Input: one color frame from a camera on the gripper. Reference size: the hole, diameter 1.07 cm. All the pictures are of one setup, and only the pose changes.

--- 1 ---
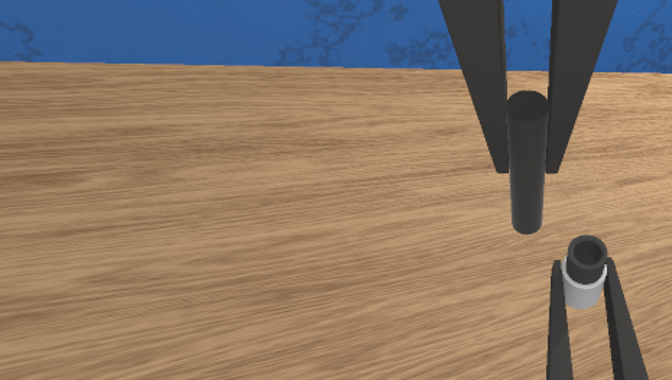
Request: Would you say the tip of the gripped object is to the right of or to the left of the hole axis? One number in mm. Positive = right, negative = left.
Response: -22.9

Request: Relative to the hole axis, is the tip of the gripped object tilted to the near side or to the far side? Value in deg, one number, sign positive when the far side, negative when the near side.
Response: 3

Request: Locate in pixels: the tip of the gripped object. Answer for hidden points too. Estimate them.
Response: (526, 221)

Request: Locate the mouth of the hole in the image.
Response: (587, 251)

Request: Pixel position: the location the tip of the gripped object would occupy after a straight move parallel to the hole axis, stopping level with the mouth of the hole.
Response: (526, 251)

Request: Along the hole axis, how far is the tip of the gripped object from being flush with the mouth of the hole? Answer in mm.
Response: 20.4 mm

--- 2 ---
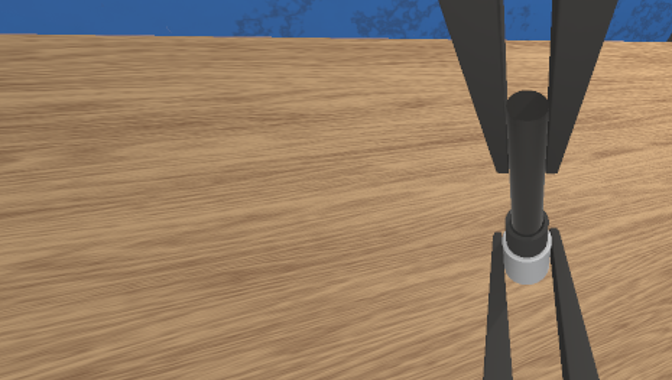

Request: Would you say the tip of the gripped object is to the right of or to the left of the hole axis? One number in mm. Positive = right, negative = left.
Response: 0.0

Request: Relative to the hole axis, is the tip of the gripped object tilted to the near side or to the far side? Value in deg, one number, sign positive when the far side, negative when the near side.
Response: 0

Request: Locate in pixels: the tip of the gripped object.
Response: (526, 221)

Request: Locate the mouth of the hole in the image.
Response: (526, 221)

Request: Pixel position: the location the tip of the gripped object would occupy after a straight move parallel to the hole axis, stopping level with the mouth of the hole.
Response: (526, 221)

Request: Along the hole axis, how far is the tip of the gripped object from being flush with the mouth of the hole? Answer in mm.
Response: 0.1 mm

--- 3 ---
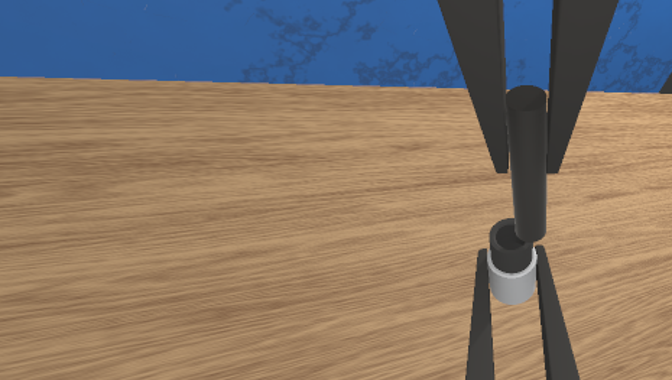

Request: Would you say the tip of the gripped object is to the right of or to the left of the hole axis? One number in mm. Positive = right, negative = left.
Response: 6.7

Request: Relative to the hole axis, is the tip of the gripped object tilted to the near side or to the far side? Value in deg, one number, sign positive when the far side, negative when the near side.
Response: 0

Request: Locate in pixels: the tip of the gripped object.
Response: (530, 229)

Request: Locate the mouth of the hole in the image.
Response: (511, 235)

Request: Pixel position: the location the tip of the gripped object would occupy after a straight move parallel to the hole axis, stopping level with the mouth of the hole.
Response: (530, 235)

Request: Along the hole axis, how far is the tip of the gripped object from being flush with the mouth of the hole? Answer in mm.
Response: 3.0 mm

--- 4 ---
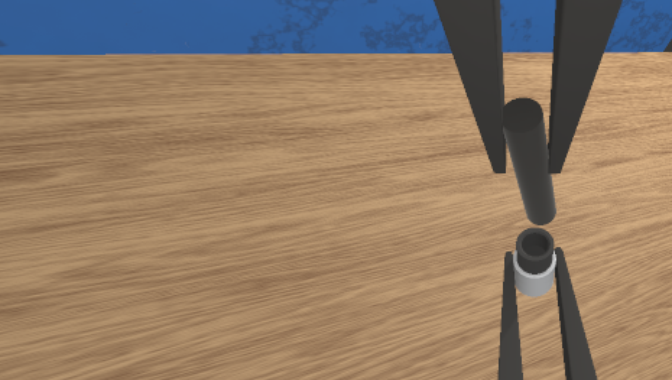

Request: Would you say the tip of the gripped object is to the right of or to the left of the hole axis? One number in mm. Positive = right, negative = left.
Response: 1.7

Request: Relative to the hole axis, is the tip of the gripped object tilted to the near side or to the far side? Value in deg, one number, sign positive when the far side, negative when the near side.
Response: 7

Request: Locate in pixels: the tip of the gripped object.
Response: (541, 211)

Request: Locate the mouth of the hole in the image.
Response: (535, 243)

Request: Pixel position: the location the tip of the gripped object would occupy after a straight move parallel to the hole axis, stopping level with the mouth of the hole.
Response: (539, 247)

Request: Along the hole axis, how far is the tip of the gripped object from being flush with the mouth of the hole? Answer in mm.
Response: 26.7 mm

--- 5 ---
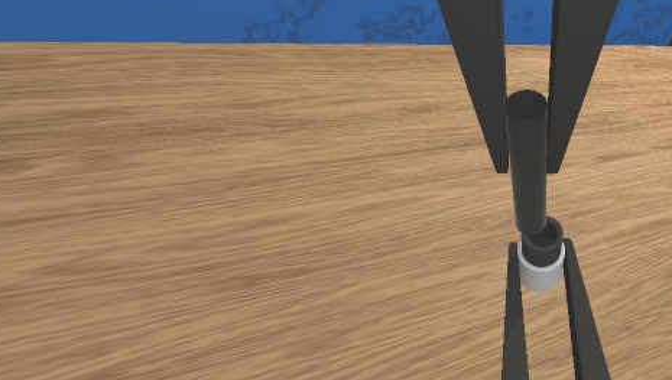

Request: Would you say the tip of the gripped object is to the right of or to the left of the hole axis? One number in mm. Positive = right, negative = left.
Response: -4.2

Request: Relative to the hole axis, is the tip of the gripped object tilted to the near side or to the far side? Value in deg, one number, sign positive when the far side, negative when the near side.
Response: 0

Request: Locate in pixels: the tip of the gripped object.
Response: (530, 222)

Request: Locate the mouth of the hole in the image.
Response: (542, 232)

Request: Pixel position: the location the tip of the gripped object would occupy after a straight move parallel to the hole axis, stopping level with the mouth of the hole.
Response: (530, 234)

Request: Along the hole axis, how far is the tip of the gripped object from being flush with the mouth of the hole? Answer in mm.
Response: 8.6 mm

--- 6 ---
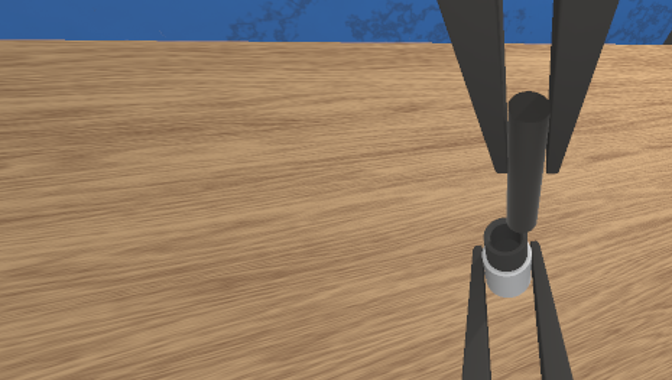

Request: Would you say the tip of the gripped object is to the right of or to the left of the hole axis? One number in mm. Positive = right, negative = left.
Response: 5.8

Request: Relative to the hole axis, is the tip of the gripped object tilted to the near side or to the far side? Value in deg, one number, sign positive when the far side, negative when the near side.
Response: 1

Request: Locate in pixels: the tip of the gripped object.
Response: (521, 219)

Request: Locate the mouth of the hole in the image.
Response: (505, 236)

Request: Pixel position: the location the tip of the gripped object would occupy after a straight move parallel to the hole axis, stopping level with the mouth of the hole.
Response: (521, 223)

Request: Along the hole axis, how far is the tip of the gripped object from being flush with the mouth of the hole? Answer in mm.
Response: 2.5 mm
